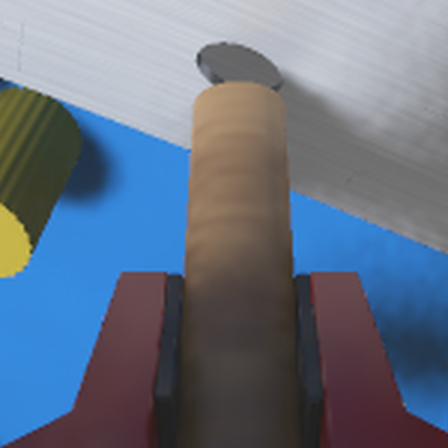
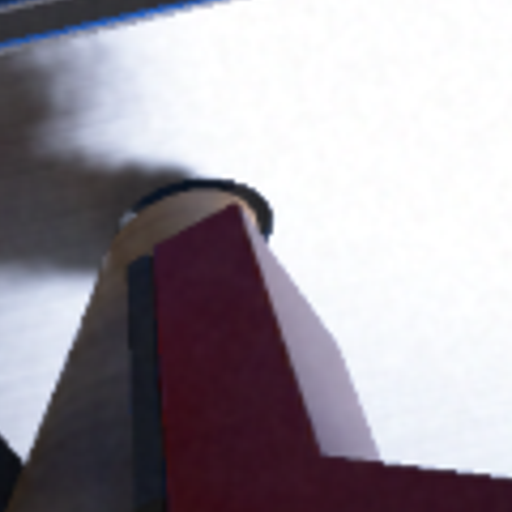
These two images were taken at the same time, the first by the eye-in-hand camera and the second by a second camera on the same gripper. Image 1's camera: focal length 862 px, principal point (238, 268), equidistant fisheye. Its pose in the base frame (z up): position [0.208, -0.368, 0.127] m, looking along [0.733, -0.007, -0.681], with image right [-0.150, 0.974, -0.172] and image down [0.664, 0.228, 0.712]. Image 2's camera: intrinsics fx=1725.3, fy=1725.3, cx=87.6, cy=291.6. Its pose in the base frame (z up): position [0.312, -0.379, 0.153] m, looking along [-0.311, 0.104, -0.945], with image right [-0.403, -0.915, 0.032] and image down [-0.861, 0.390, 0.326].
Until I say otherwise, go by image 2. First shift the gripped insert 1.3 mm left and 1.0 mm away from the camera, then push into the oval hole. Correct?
No. That move goes the wrong way. Tilt the gripped insert's back end 10° right, pivoting on its tip. Roll it 20° clockwise, as seen from its back end. Move the gripped insert 1.3 mm right and 1.0 mm away from the camera. Then guide it straight in.

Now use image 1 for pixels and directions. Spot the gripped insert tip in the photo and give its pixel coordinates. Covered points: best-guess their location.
(238, 103)

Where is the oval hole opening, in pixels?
(239, 71)

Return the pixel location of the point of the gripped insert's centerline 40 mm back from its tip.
(238, 365)

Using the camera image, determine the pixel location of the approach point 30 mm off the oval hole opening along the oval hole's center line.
(190, 224)

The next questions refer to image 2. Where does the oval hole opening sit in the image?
(194, 231)

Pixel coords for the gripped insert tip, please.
(181, 247)

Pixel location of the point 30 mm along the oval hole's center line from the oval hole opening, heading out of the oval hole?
(242, 386)

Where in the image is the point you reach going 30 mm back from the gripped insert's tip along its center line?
(128, 435)

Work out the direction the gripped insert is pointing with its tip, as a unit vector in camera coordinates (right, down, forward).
[0.14, -0.36, 0.92]

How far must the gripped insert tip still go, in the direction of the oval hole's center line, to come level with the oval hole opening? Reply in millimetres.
5.6 mm

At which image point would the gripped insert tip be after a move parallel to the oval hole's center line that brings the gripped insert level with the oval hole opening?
(174, 224)

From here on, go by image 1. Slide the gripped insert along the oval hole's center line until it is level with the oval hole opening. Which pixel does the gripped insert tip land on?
(246, 79)

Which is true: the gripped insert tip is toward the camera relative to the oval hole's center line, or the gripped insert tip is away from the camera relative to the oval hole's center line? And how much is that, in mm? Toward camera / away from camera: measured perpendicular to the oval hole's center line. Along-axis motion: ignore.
Away, 1.0 mm
